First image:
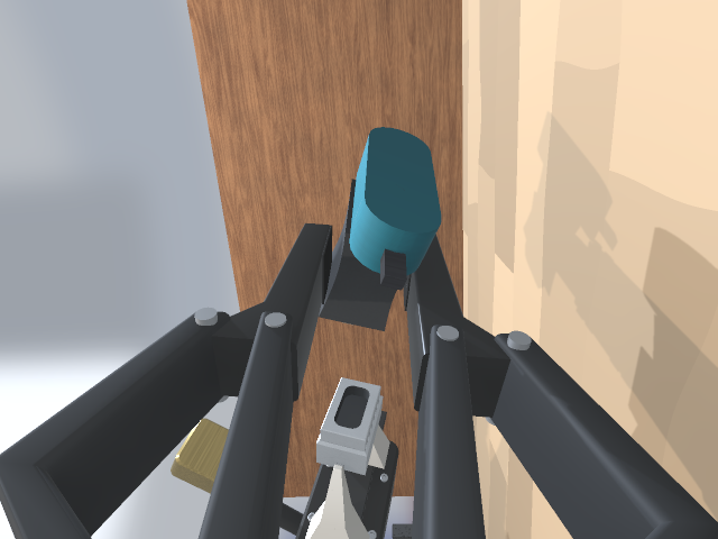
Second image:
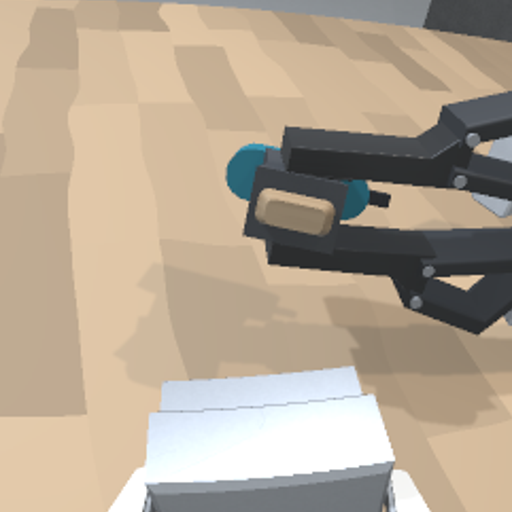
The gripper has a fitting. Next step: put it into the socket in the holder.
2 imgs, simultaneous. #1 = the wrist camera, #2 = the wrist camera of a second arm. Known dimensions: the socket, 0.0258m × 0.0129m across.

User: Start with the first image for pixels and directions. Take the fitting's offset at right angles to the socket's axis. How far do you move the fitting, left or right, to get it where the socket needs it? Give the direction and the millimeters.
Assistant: 3.5 mm right

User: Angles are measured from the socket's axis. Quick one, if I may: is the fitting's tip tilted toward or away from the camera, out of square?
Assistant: Away

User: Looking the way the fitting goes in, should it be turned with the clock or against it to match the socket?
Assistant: With it

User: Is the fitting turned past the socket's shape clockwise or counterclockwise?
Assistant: counterclockwise

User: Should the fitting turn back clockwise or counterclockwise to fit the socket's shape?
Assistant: clockwise

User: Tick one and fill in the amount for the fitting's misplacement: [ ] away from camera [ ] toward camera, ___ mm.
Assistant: Toward camera, 15.2 mm

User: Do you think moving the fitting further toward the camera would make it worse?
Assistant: Yes

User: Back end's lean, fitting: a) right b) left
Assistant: a
